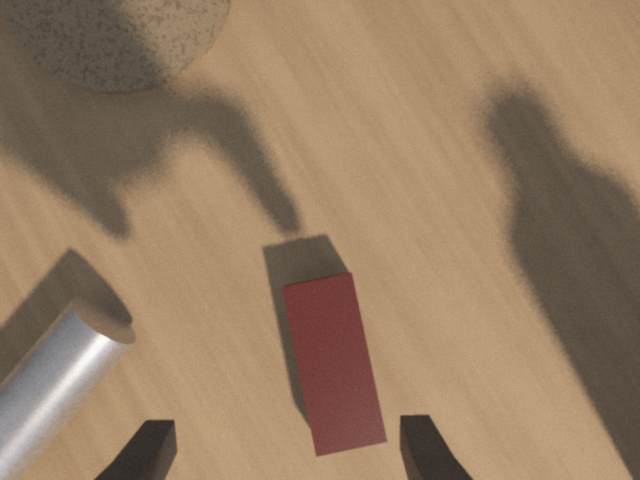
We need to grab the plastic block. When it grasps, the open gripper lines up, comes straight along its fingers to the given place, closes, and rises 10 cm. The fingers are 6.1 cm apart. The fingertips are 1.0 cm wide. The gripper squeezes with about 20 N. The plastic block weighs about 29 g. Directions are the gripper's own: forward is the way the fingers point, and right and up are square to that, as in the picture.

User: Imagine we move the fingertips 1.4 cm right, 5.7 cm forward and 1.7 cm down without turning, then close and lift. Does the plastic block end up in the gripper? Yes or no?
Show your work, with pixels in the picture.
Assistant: Open fingertips: [257, 384] and [409, 381]
Their height above the table: 0.9 cm
Way in: clear.
The fingers overlap it by 1.0 cm from their tips.
Width at the pads: 2.9 cm
Once gripped, the pads press on it about 10° from head-on.
Weight: about 29 g
Center of mass: [333, 359]
The pads can hold that.
Answer: Yes

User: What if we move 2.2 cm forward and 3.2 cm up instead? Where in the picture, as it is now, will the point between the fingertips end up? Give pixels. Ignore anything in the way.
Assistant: [288, 295]
